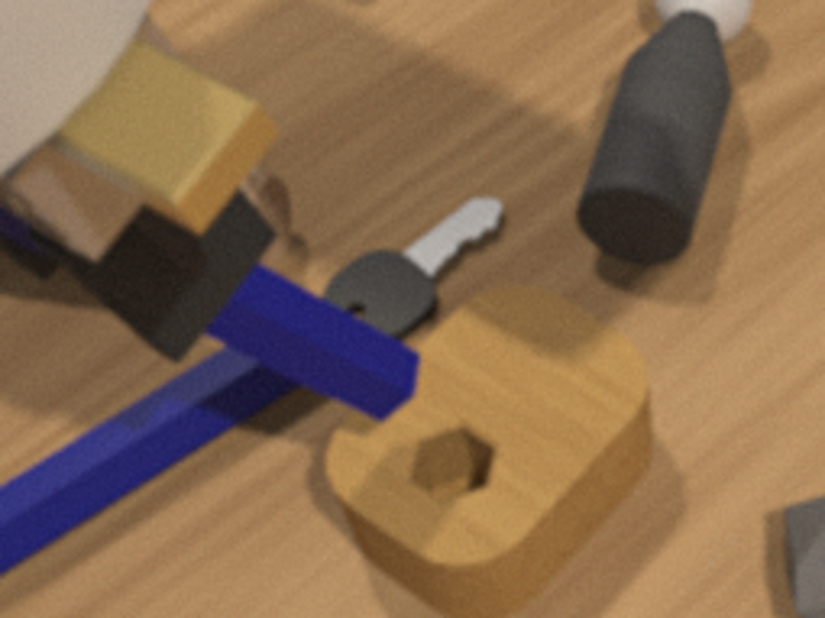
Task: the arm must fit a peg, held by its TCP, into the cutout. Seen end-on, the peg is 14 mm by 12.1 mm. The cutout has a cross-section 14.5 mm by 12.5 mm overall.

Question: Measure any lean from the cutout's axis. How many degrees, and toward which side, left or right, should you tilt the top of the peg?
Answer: 32 degrees, right
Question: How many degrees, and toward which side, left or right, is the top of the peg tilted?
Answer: 32 degrees, left
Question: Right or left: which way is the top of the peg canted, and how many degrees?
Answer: Left, 32 degrees
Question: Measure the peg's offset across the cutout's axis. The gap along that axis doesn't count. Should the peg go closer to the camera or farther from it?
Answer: Closer
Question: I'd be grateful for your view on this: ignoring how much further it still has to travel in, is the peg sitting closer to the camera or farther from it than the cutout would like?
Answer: farther
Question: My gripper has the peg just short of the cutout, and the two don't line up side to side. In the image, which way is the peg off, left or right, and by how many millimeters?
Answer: Left, 5.6 mm
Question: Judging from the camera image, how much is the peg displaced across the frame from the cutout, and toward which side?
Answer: 5.6 mm toward the left
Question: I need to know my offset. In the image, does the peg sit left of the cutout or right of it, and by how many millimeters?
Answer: Left of it, 5.6 mm
